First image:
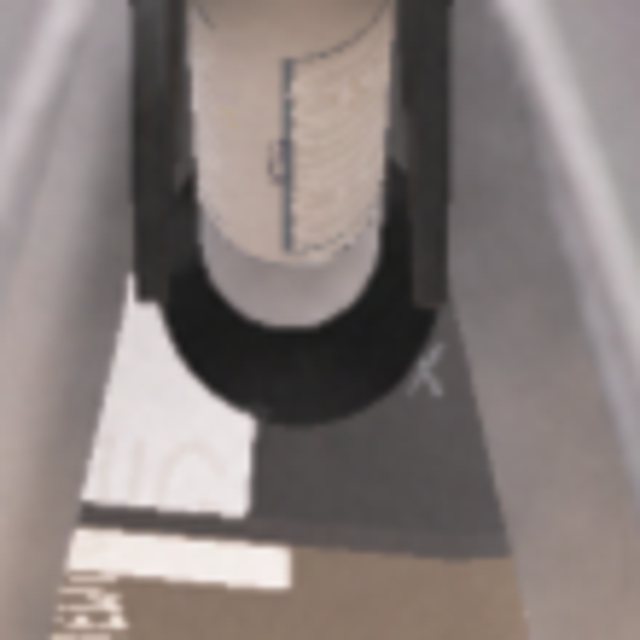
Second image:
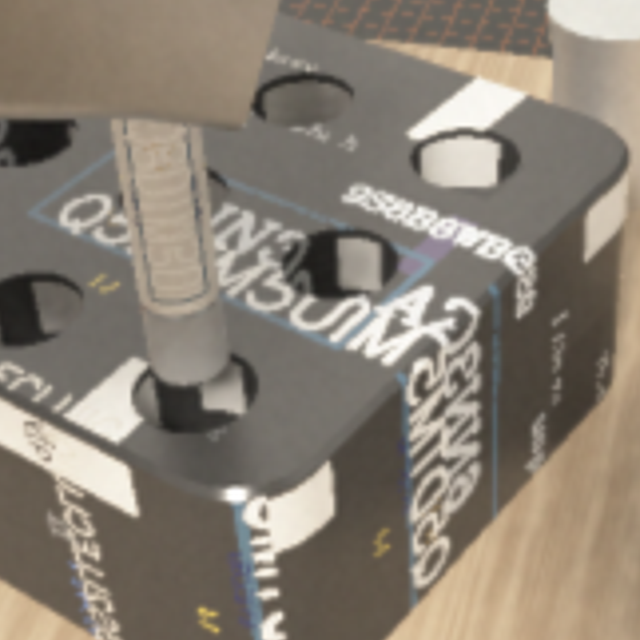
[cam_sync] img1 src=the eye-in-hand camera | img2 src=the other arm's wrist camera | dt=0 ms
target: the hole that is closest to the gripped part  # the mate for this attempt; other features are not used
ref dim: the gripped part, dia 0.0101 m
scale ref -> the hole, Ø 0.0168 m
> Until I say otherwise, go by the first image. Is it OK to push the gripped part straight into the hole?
Yes. It's lined up and straight, so push it straight in.
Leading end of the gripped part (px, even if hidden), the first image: x=290, y=238
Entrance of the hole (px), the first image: x=298, y=270
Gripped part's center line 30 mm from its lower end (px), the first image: x=290, y=47
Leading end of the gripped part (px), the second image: x=190, y=364
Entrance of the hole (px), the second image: x=194, y=389
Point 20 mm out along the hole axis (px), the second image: x=175, y=267
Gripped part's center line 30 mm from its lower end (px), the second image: x=162, y=172
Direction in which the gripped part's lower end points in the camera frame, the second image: [-0.02, 0.67, 0.75]
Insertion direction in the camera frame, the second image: [-0.02, 0.67, 0.75]
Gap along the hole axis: 3.6 mm
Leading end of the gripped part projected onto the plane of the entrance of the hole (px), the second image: x=194, y=385
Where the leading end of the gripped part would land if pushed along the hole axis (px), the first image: x=290, y=258
